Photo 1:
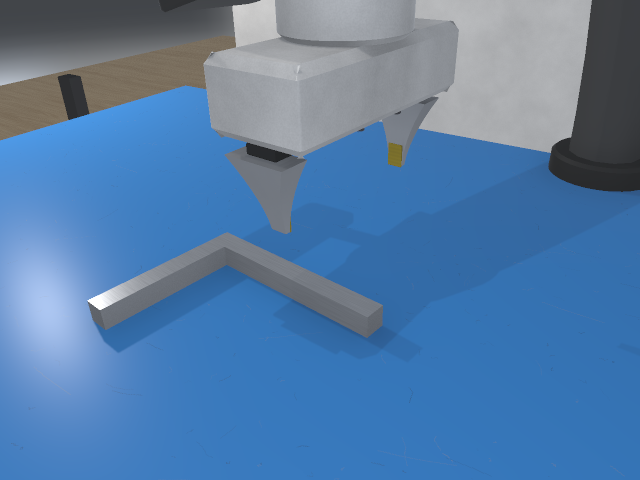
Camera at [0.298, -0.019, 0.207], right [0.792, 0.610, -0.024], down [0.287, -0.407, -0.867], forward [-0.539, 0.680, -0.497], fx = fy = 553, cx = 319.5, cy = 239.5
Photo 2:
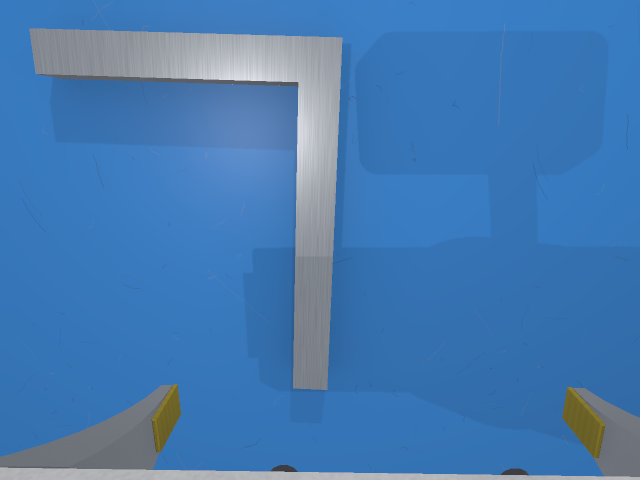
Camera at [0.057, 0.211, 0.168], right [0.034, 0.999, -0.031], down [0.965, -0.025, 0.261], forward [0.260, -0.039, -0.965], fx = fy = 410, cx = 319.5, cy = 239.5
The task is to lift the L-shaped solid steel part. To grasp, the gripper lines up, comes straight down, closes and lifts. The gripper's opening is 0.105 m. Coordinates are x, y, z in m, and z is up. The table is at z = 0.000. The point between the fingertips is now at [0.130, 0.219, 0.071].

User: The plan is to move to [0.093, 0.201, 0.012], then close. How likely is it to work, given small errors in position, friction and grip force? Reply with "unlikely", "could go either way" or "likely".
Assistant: could go either way
